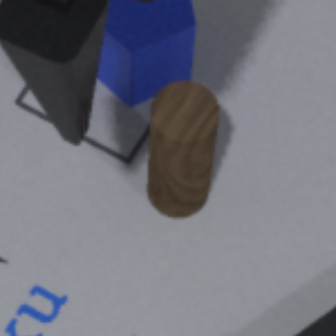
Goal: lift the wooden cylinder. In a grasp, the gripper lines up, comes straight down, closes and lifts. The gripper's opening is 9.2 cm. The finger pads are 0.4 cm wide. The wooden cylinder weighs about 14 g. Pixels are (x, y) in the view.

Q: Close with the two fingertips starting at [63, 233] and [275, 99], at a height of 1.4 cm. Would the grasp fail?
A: No.
